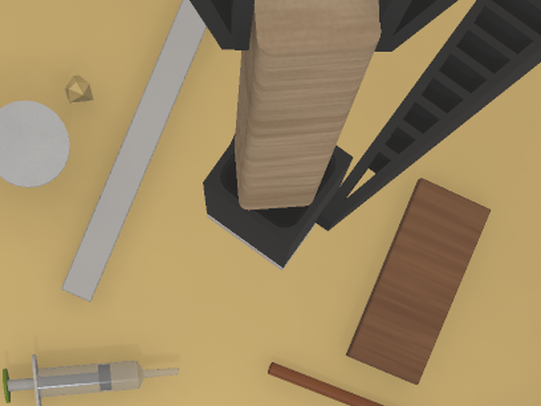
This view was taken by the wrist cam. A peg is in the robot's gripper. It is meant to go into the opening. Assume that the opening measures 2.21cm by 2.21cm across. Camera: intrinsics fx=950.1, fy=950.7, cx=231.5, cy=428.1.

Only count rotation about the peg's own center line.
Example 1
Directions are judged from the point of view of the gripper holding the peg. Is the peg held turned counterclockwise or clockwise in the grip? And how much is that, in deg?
counterclockwise, 4.7 degrees
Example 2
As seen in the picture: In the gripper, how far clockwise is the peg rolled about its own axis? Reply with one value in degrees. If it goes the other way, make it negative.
-4.7
